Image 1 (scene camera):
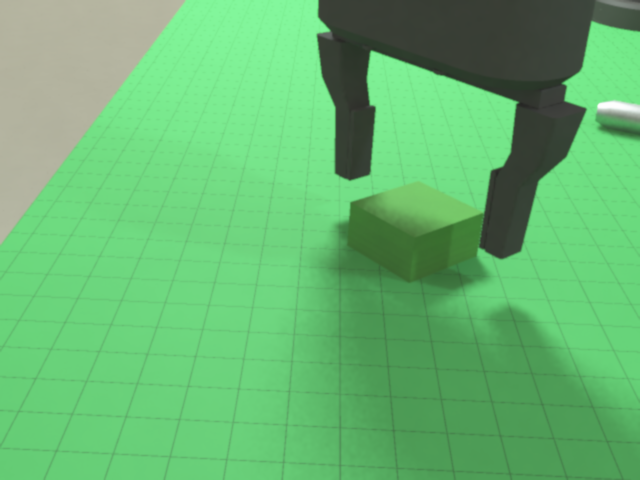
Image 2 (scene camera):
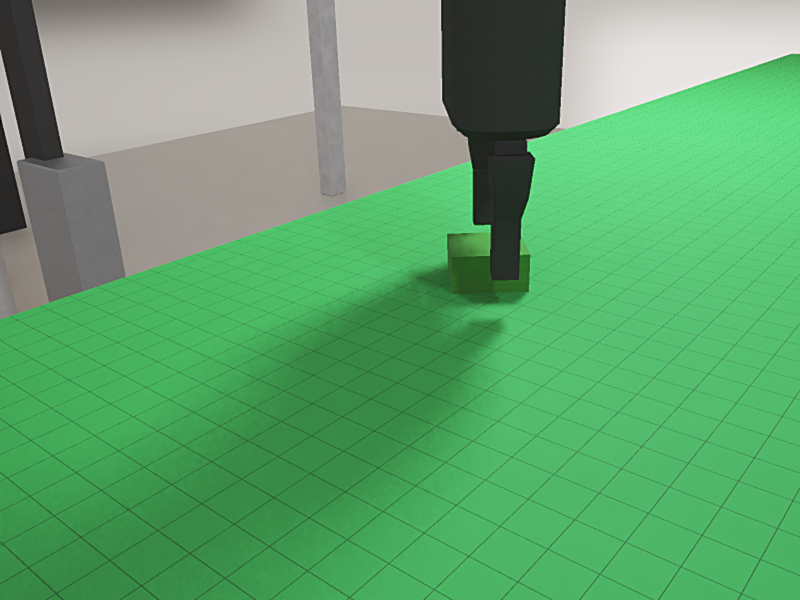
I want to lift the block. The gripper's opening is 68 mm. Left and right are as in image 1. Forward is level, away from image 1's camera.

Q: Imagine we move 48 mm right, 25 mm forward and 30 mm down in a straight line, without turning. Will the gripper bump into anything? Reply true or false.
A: true
